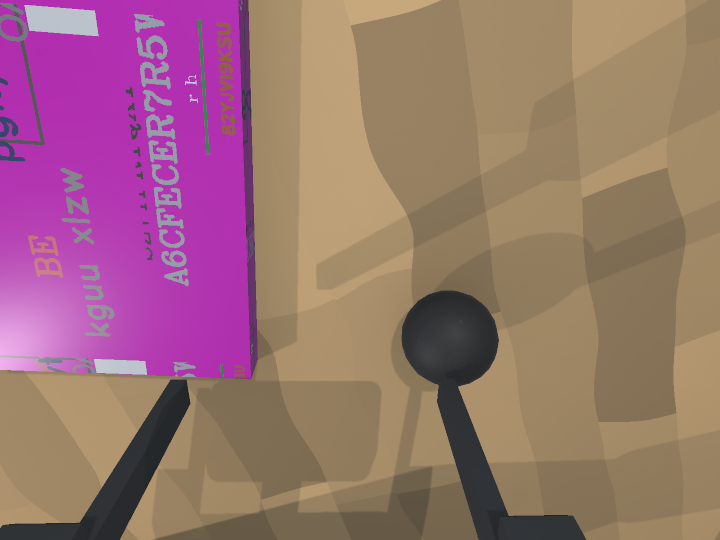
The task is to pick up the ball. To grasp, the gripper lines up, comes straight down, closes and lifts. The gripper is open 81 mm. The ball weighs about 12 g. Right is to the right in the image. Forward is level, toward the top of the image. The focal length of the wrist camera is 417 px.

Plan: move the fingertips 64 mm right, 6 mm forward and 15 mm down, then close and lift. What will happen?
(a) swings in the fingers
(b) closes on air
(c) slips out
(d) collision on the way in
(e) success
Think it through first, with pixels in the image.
Open fingertips: [382, 344] and [604, 343]
Their height above the table: 19 mm
Way in: clear.
The fingers overlap it by 15 mm from their tips.
Width at the pads: 32 mm
Once gripped, the pads press on it about 10° from head-on.
Weight: about 12 g
Center of mass: [448, 337], 2 mm horizontally from the middle of where it's gripped
The pads can hold that.
Answer: e

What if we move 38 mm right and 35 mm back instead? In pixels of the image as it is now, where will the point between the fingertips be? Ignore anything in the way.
[424, 466]

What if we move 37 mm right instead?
[425, 387]

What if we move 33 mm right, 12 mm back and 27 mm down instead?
[404, 369]

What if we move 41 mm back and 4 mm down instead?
[320, 471]

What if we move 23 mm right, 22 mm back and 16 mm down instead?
[379, 407]

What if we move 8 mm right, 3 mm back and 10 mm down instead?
[339, 377]
